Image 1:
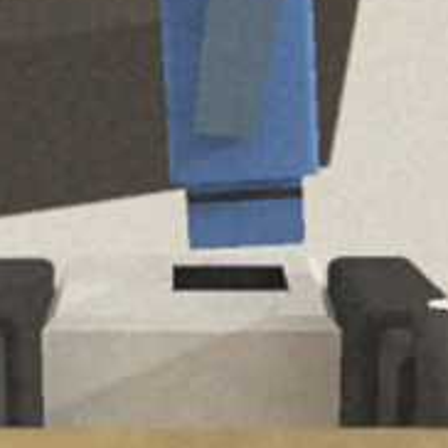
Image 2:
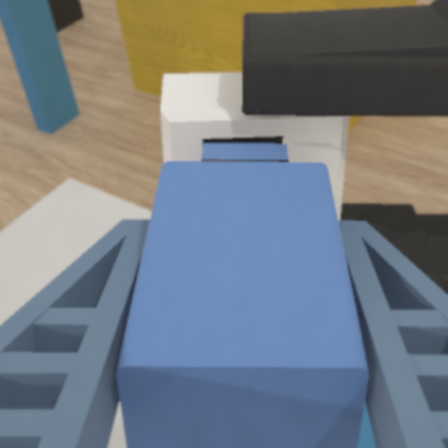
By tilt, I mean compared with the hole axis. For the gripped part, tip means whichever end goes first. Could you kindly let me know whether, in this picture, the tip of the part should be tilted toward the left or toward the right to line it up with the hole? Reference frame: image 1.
The tip should be tilted toward the left.
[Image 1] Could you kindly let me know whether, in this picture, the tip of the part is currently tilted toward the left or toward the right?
The tip is tilted toward the right.
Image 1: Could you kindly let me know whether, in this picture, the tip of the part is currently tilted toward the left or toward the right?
The tip is tilted toward the right.
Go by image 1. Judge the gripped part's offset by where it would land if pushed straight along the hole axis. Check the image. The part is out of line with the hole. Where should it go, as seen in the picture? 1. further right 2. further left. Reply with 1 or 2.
2
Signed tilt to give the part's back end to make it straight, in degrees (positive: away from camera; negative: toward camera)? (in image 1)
-5°
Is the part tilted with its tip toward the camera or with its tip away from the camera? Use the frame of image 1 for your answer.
It's tilted 5° with its tip toward the camera.
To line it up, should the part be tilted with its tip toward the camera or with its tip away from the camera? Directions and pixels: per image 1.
Tilt it 5° with its tip away from the camera.
